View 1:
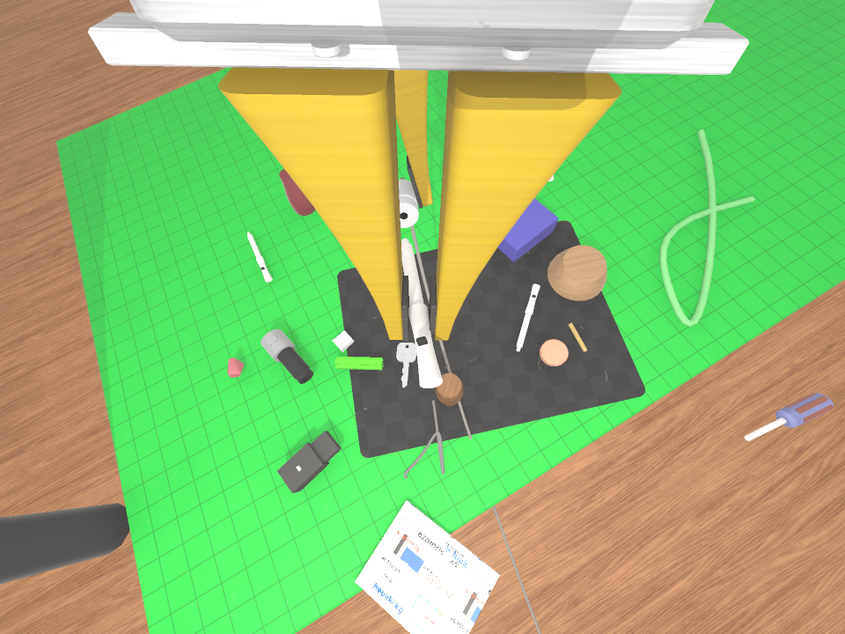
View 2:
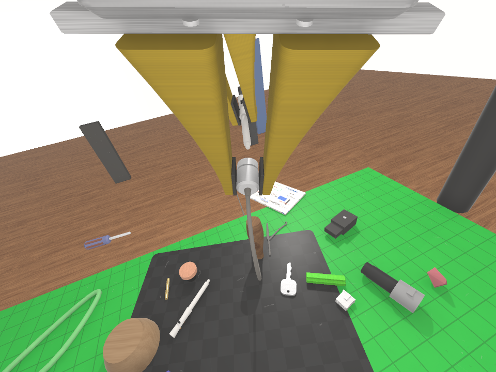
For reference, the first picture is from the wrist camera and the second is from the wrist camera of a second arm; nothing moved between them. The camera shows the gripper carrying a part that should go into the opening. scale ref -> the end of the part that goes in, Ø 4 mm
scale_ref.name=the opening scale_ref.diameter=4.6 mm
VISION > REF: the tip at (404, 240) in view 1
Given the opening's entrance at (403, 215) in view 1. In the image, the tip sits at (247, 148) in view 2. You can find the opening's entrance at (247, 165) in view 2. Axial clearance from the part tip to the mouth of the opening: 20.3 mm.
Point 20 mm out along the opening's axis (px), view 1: (405, 240)
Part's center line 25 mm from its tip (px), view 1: (411, 275)
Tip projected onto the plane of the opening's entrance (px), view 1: (403, 216)
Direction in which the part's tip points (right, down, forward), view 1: [-0.15, -0.78, 0.61]

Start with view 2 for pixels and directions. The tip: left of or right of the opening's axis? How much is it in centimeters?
0.02 cm right
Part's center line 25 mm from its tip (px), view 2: (245, 129)
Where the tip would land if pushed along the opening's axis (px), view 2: (247, 165)

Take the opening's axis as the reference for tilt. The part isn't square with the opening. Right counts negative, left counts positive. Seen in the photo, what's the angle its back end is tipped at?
4.9°

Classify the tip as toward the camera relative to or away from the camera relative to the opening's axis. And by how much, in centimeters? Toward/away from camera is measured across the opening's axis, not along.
0.01 cm away
